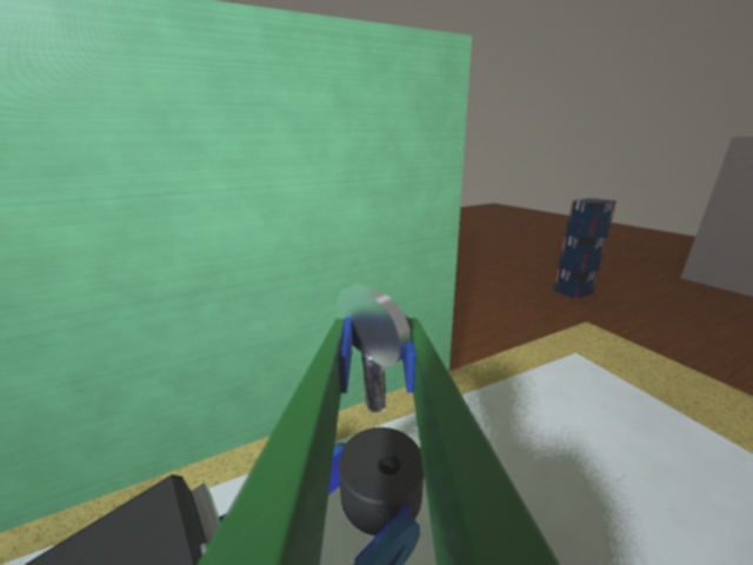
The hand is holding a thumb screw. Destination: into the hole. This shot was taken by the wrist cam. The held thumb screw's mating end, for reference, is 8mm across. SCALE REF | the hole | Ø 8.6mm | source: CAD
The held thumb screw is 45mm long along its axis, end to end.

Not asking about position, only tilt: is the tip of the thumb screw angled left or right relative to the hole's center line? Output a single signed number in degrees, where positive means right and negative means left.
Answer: 3
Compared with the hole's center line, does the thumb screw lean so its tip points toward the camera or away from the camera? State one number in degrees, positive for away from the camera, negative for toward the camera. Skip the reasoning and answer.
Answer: 0
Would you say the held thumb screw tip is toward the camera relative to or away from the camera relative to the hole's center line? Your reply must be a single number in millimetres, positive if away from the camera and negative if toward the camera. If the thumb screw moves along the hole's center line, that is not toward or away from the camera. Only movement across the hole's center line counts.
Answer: 0.5
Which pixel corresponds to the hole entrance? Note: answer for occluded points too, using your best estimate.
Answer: (389, 464)
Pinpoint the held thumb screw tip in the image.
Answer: (376, 405)
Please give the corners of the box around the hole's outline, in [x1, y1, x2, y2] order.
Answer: [379, 454, 400, 474]
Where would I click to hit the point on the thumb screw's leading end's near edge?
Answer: (375, 413)
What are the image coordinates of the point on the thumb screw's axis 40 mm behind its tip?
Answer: (369, 306)
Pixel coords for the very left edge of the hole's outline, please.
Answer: (379, 463)
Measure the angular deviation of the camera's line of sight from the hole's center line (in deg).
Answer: 39°
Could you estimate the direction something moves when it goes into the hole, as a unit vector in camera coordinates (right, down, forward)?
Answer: [0.01, 0.93, 0.36]
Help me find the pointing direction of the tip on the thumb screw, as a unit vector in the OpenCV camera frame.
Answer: [0.05, 0.93, 0.36]
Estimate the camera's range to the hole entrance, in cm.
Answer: 14.4 cm
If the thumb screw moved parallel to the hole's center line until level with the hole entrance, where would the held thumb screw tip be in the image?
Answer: (376, 462)
